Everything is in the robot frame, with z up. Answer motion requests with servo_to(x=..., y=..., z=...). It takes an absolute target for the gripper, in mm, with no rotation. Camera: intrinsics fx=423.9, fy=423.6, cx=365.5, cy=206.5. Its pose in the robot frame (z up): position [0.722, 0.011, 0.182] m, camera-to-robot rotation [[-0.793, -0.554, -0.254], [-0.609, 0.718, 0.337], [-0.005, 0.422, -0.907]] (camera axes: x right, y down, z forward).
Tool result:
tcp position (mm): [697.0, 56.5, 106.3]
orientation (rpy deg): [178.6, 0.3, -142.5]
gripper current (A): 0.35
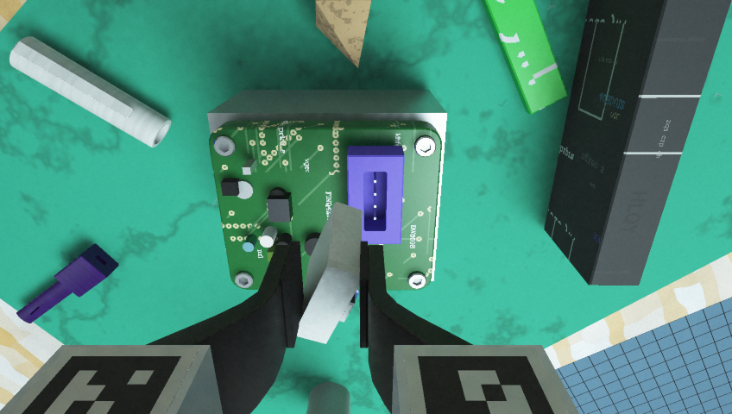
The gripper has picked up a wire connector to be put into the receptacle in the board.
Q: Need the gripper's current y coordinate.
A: 56.5 mm
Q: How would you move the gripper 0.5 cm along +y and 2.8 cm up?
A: servo_to(x=697.0, y=61.5, z=134.3)
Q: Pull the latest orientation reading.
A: [178.6, 0.3, -142.5]
